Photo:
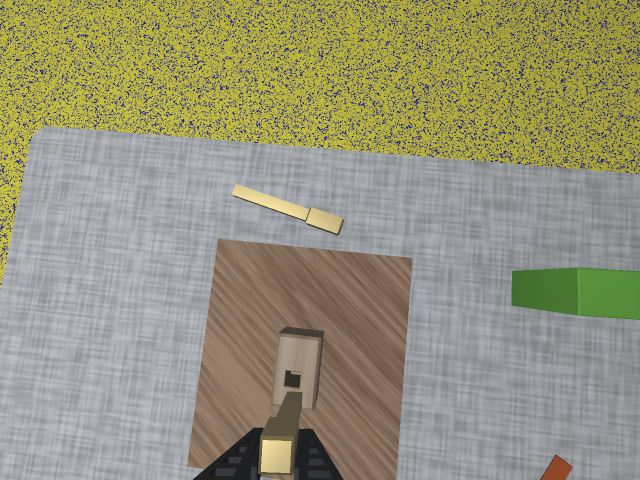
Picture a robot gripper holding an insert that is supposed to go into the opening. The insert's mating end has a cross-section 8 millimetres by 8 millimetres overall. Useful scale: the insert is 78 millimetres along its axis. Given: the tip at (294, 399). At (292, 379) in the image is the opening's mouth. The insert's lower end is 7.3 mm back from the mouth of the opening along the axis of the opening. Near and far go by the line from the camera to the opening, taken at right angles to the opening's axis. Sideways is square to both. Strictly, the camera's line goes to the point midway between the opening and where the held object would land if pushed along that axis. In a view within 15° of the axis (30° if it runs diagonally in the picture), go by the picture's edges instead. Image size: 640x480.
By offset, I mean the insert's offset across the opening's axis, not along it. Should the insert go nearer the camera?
Yes
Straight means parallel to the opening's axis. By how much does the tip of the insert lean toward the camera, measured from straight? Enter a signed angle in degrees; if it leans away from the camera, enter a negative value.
-6°
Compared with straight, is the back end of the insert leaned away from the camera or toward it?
Toward the camera
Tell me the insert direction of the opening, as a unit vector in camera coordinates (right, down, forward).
[0.05, 0.12, 0.99]
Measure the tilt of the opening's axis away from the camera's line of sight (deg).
16 degrees
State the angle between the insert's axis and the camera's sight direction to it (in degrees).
13 degrees
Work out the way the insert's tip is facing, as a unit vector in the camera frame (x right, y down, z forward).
[0.00, 0.21, 0.98]
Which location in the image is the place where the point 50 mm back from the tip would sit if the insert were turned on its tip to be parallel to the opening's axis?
(277, 441)
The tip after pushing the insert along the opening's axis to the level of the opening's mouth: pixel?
(296, 395)
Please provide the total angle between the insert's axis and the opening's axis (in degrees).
6 degrees
